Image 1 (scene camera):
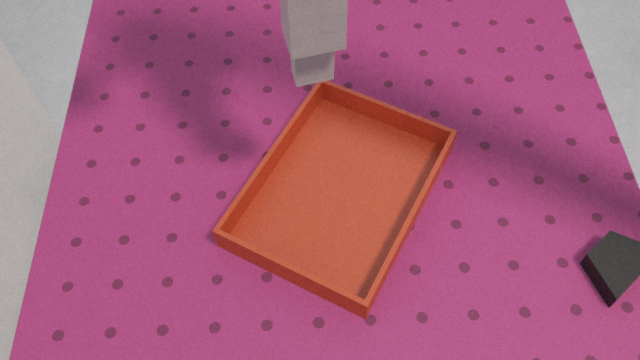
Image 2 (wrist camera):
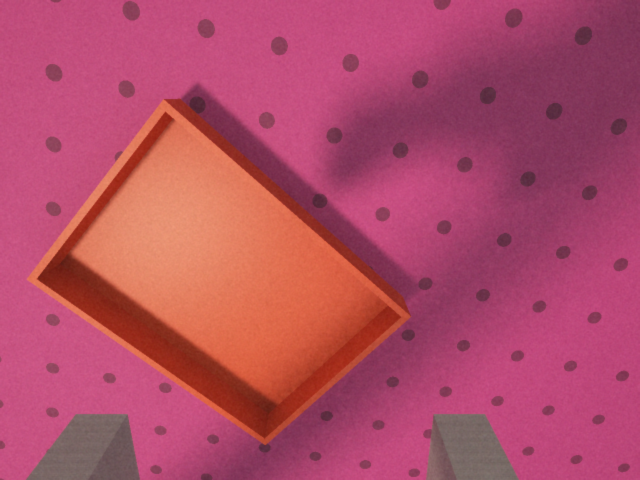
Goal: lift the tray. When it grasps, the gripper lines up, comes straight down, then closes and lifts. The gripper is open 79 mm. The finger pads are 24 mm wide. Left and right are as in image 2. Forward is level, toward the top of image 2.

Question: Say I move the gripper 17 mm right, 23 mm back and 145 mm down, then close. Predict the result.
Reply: A finger hits the tray on the way in.
